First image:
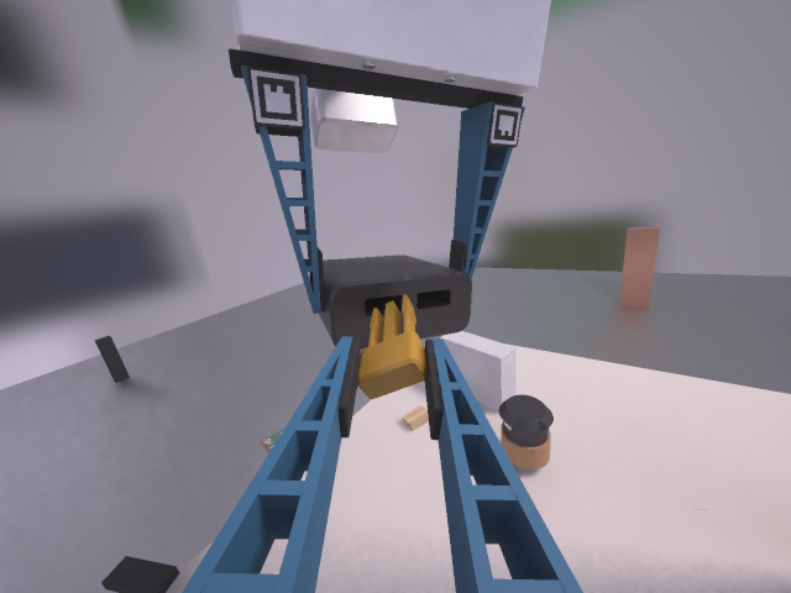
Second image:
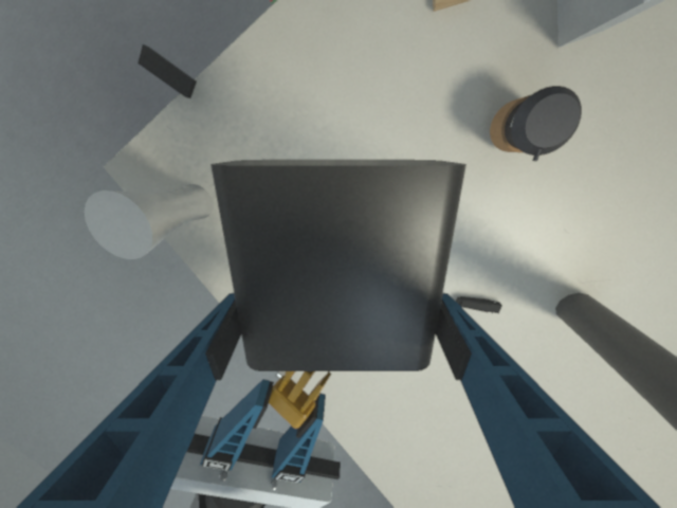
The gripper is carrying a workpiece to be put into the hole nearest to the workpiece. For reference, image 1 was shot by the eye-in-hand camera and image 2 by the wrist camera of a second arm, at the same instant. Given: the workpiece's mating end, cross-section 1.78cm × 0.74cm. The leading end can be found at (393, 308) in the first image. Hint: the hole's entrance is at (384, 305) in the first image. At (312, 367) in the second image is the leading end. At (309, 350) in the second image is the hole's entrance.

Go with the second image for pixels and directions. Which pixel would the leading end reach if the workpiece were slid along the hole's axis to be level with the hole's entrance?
(311, 352)
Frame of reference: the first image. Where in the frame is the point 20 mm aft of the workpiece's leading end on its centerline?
(392, 336)
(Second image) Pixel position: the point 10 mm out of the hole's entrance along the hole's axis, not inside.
(310, 368)
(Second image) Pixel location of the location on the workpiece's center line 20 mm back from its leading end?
(299, 387)
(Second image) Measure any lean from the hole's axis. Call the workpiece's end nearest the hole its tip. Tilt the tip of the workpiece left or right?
Left
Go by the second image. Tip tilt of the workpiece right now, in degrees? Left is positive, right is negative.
-20°
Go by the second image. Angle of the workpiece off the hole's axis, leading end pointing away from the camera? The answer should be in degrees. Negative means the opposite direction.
-18
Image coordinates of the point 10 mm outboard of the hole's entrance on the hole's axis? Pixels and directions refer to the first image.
(392, 311)
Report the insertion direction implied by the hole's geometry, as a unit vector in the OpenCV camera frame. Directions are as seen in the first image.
[-0.37, -0.24, 0.90]
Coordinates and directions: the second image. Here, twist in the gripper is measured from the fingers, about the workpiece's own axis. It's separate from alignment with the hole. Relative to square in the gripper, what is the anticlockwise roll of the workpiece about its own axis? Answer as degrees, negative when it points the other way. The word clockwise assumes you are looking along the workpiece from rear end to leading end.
29
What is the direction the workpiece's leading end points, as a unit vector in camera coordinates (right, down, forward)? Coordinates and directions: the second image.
[0.37, -0.73, -0.57]
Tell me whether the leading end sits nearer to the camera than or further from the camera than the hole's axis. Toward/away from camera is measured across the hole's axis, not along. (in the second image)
Nearer
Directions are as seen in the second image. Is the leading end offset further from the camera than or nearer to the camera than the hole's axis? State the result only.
Nearer
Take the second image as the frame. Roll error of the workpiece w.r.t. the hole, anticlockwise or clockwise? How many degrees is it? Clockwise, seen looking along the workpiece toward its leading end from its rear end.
Anticlockwise, 29°
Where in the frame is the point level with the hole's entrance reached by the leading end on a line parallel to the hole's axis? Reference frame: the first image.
(386, 303)
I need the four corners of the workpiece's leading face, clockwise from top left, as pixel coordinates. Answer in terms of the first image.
(373, 308), (406, 294), (413, 307), (381, 321)
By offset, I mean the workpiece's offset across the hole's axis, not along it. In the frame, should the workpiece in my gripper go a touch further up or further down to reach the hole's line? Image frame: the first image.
down
